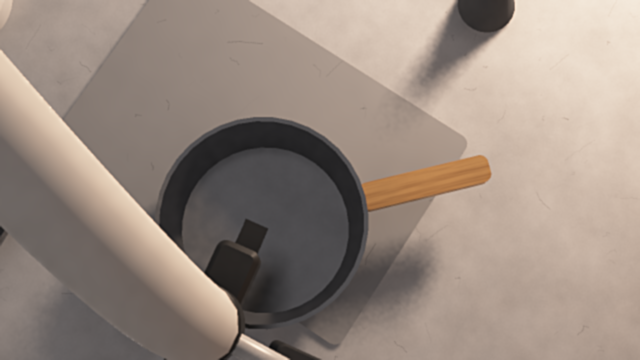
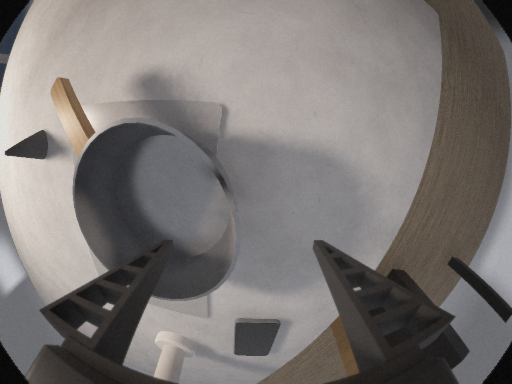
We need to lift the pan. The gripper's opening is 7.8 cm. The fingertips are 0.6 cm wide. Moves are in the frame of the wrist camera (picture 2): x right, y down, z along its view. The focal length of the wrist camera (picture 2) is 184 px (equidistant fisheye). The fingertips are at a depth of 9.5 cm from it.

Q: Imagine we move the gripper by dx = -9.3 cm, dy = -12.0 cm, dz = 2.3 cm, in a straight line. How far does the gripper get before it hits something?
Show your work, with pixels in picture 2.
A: Path of the gripper's tip: (242, 247) to (139, 86)
Height above the table: 8.9 cm to 2.9 cm
After 9.4 cm, a finger hits the pan at (115, 131).
Answer: About 9.4 cm
